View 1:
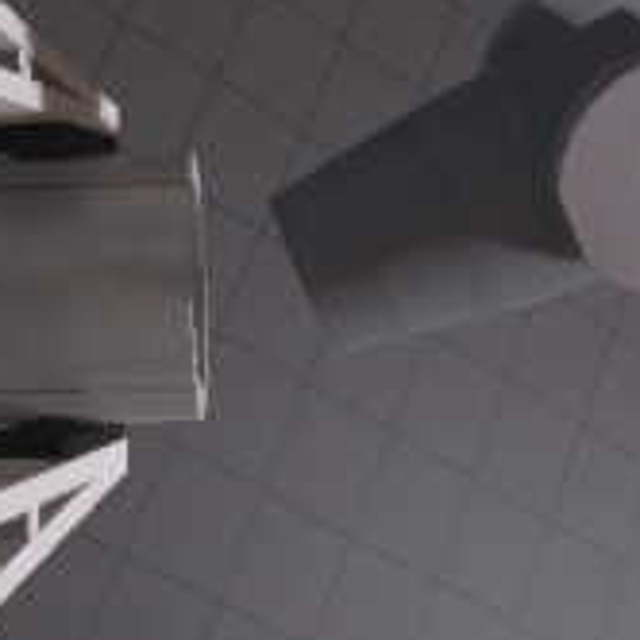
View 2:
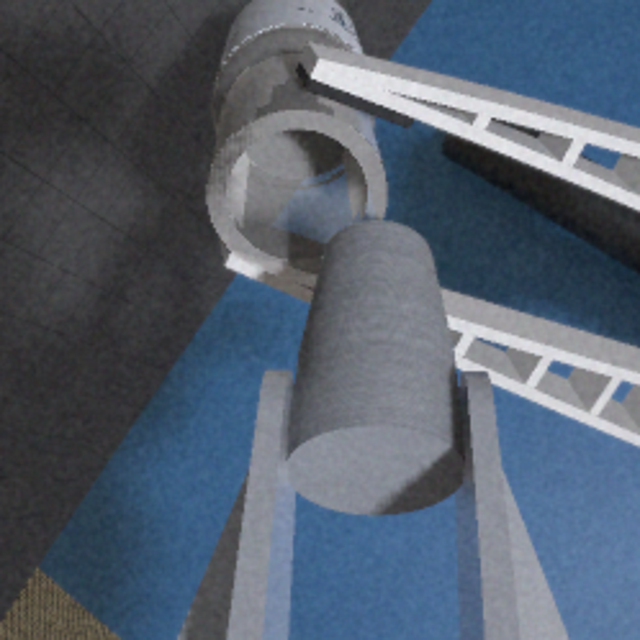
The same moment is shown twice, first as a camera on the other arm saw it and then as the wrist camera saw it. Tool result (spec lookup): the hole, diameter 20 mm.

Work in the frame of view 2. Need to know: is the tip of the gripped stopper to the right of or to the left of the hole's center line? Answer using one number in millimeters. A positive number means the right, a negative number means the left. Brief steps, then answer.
Tip at (377, 259), hole at (297, 196)
Gap along the axis ≈ 9.8 mm
Pushed straight in, it lands at (371, 229)
Its miss has a component of 69.0 px to the right
Scale that way ≈ 7.01 px/mm
Offset = 69.0 / 7.01 = 9.8 mm
Final answer: 9.8

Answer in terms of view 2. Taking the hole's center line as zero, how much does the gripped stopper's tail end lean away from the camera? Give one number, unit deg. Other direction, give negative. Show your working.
If it were straight, the gripped stopper would be seen about 26° from end-on
It's seen about 47° from end-on
Its tail end leans 47 - 26 = 21° further from the camera, so its tip points nearer to the camera
Final answer: 21

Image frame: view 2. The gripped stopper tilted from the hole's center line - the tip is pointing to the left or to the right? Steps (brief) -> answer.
Tip at (377, 259)
30 mm back along its center line: (375, 449)
If it were straight, that would be at (402, 380)
The difference has a component of 32.7 px to the left
At about 9.04 px/mm, that's 32.7 / 9.04 = 3.6 mm
Its tail end leans asin(3.6 / 30) = 7° that way, so its tip points to the right
Final answer: Right

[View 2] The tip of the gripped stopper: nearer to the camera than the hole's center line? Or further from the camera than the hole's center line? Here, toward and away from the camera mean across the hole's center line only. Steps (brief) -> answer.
View 2: tip at (377, 259), hole at (297, 196)
View 1: tip at (303, 274), hole at (198, 284)
Let g be the gap along the axis, d the offset away from view 2's camera, and s the offset to the right in view 2
s ≈ 9.8 mm
In view 2 it looks 8.8 mm out along the axis: 0.37 g + 0.92 d - 0.09 s = 8.8
In view 1 it looks 9.1 mm out along the axis: 1.0 g - 0.03 d - 0.05 s = 9.1
Solving: g = 9.8 mm, d = 6.6 mm
Final answer: Further
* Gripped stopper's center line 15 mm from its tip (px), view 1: (465, 205)
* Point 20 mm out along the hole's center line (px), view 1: (410, 278)
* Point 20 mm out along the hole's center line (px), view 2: (299, 257)
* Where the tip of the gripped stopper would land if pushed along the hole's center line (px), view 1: (190, 277)

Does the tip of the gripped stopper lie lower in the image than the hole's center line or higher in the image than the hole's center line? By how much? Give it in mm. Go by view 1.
Higher, 0.6 mm

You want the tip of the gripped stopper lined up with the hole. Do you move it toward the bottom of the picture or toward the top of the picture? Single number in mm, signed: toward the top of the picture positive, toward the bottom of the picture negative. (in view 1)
-0.6
